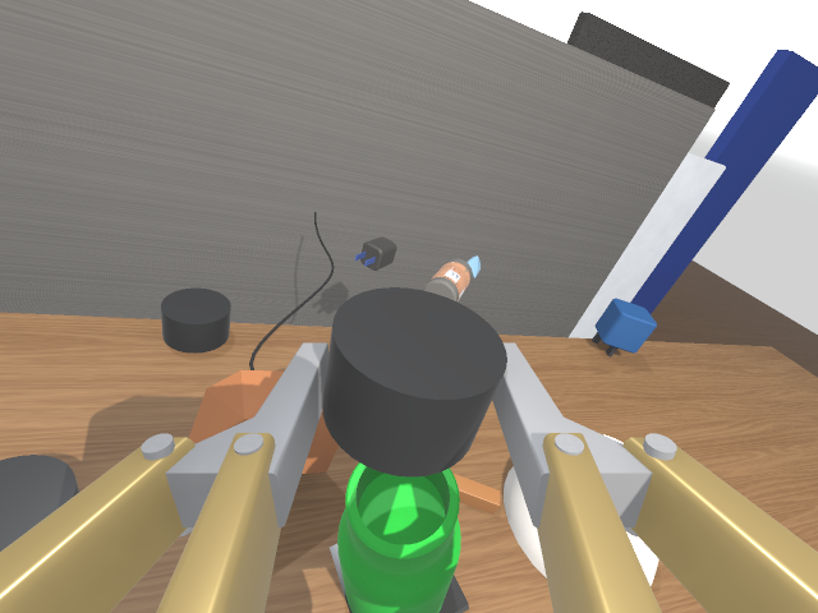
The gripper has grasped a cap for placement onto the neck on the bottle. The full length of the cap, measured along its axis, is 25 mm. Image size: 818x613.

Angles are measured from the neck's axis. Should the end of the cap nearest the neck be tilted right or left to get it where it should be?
right
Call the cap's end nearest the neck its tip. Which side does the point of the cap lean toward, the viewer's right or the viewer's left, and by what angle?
The viewer's left, 9°
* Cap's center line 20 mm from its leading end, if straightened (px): (403, 355)
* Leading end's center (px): (400, 407)
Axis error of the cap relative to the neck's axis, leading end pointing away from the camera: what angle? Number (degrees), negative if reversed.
-8
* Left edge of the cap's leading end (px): (324, 393)
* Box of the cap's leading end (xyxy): [322, 356, 475, 477]
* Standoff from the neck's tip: 40.0 mm
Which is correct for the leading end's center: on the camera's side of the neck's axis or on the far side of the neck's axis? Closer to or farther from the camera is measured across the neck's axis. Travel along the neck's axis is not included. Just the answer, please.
Far side
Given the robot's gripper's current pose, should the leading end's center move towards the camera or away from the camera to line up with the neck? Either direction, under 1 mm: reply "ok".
Towards
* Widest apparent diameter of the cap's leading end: 156 px
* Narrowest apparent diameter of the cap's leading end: 117 px
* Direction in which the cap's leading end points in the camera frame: [-0.21, 0.83, 0.52]
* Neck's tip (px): (403, 493)
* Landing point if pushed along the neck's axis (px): (396, 479)
